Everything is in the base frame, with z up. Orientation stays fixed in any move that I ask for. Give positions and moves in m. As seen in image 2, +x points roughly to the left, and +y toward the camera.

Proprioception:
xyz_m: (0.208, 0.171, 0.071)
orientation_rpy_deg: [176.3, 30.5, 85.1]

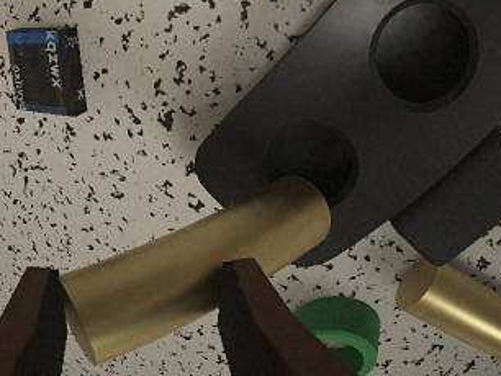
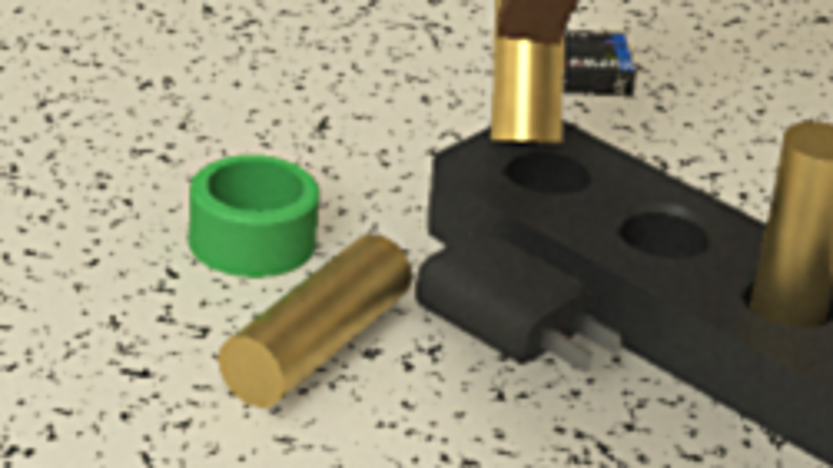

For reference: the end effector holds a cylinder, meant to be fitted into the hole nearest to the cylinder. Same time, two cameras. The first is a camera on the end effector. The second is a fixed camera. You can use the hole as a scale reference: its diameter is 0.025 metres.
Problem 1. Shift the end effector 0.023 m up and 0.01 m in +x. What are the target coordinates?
(0.218, 0.171, 0.094)
